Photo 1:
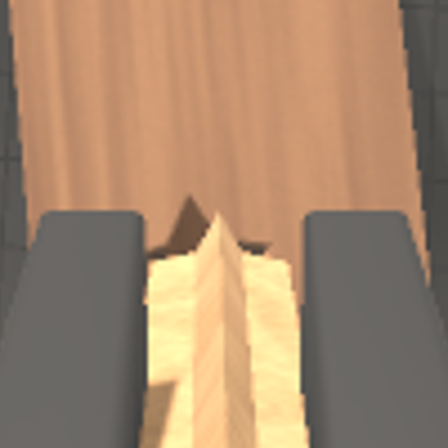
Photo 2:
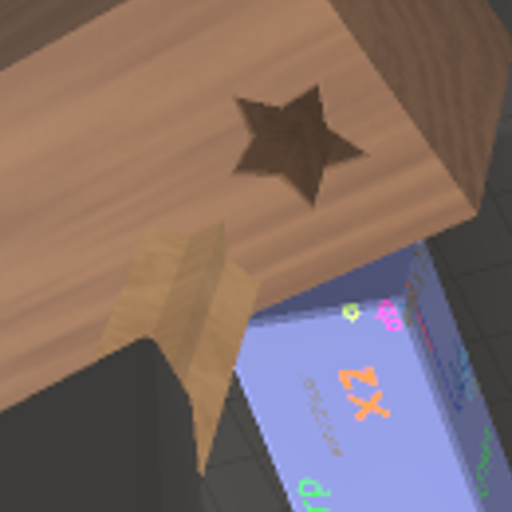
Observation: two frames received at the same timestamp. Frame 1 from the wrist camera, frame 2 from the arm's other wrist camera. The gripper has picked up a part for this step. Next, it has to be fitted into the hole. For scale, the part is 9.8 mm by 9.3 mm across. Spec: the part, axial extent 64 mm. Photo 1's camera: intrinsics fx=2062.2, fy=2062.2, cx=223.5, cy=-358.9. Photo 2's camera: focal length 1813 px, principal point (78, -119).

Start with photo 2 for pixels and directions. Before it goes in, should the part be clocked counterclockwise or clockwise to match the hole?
counterclockwise

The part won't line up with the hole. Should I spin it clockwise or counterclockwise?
Spin it 6° counterclockwise.

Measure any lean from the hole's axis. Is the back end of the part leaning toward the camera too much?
Yes

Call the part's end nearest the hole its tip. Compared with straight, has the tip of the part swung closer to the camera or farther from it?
farther

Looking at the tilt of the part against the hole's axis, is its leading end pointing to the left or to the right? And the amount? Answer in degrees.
Left, 2 degrees

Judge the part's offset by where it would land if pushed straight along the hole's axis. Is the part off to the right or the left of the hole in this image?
The left
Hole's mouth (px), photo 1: (196, 279)
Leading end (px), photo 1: (219, 284)
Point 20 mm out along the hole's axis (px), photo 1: (193, 324)
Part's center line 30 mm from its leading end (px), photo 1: (222, 409)
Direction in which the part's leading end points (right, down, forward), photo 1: [-0.01, 0.07, 1.00]
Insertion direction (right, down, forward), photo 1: [0.00, 0.15, 0.99]
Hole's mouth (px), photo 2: (293, 144)
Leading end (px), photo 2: (196, 269)
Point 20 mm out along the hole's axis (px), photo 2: (242, 270)
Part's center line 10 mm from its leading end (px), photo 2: (170, 340)
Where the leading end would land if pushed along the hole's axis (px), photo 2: (255, 137)
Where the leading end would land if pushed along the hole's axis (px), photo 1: (219, 243)

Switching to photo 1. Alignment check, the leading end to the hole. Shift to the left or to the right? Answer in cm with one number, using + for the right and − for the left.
-0.19

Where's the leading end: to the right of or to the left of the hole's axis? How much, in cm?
Right, 0.19 cm
